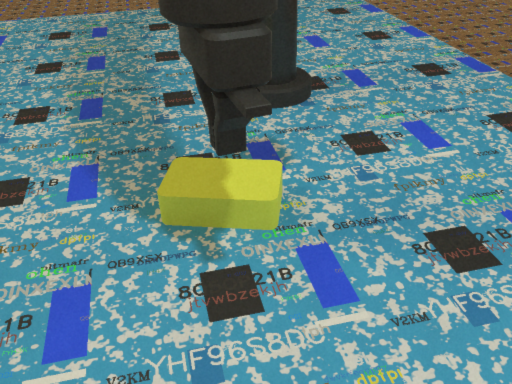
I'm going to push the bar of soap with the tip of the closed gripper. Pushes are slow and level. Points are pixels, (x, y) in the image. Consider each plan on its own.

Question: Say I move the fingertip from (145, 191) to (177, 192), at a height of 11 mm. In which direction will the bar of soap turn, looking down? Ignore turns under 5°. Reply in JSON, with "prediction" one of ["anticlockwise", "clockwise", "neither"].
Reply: {"prediction": "neither"}

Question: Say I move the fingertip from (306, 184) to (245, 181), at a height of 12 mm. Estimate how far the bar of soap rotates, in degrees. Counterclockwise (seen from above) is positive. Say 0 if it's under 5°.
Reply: 23

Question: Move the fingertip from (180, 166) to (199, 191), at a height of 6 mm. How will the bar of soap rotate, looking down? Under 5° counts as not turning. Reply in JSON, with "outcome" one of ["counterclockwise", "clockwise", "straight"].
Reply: {"outcome": "counterclockwise"}
